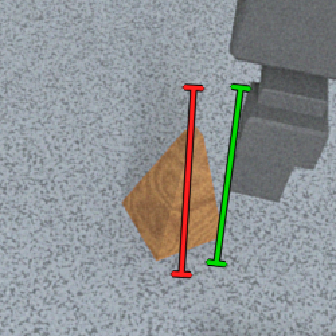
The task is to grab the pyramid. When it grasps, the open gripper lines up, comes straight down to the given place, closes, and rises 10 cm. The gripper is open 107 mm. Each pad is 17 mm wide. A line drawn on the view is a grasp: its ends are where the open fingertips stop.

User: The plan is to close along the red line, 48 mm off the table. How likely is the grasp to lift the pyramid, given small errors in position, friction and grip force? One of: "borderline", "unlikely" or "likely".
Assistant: likely
